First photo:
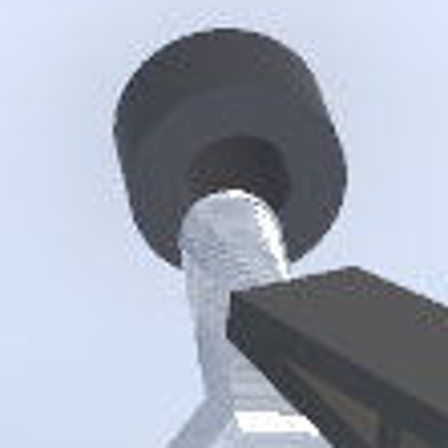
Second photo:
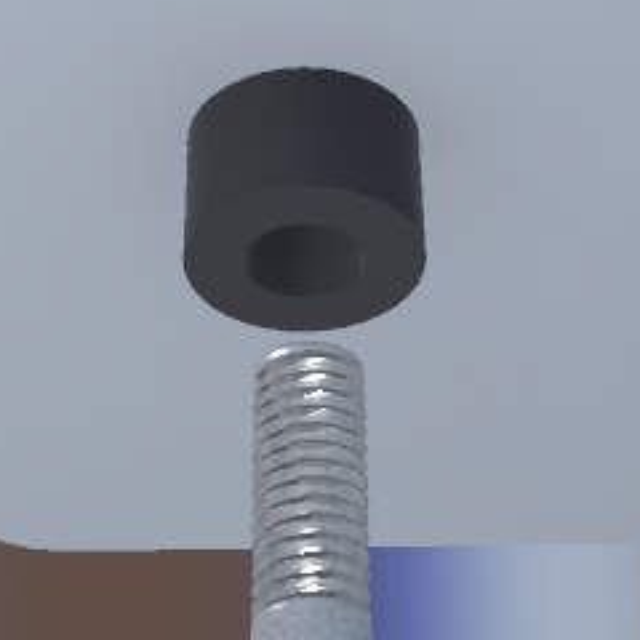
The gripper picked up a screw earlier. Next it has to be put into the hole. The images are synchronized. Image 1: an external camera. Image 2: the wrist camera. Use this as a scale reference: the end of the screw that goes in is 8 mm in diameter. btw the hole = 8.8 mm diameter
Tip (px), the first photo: (229, 233)
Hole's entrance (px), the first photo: (238, 184)
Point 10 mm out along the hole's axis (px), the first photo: (257, 245)
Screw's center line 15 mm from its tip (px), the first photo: (248, 332)
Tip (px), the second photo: (309, 368)
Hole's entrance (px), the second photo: (304, 261)
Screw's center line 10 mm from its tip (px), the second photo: (310, 504)
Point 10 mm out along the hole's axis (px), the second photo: (305, 384)
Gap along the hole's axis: 7.6 mm
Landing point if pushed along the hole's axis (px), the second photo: (308, 276)
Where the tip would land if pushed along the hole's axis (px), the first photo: (215, 187)

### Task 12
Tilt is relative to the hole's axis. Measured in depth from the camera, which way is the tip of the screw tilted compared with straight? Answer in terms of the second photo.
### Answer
Toward the camera

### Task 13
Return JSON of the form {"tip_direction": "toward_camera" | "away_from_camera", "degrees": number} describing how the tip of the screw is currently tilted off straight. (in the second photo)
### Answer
{"tip_direction": "toward_camera", "degrees": 3}

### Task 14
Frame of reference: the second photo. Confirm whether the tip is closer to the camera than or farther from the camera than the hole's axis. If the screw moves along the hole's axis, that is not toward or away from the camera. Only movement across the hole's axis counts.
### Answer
Farther

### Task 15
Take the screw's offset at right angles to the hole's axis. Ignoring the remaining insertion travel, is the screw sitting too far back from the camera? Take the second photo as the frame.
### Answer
Yes.
